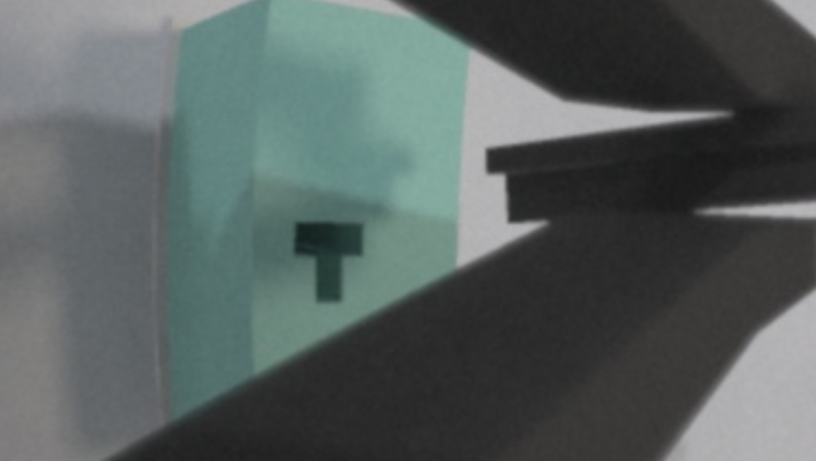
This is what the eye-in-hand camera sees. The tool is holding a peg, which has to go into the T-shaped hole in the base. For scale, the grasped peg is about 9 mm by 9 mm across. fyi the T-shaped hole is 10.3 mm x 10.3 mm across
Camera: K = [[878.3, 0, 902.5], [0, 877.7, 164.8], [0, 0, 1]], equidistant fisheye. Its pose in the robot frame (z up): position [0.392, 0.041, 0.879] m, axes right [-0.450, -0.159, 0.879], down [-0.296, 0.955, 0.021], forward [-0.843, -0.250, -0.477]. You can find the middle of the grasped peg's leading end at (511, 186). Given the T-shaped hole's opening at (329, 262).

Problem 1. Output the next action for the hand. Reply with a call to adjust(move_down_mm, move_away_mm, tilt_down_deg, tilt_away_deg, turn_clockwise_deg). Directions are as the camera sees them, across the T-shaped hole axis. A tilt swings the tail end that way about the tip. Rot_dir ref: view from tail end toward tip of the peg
adjust(12.7, -14.2, 8, -8, 2)

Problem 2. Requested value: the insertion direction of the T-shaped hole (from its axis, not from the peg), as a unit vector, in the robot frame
[0.00, 0.00, -1.00]

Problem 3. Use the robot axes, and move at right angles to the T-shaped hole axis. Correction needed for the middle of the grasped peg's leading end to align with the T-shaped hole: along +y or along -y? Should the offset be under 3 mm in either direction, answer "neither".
+y

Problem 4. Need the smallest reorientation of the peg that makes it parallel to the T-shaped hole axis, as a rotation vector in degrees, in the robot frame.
[-9, 7, 0]

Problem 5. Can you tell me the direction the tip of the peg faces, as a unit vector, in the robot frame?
[0.12, 0.15, -0.98]
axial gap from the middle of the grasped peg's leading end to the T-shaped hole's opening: 19.5 mm
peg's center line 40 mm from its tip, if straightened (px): (770, 202)
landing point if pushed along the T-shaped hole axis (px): (431, 181)
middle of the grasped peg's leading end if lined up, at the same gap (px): (398, 281)
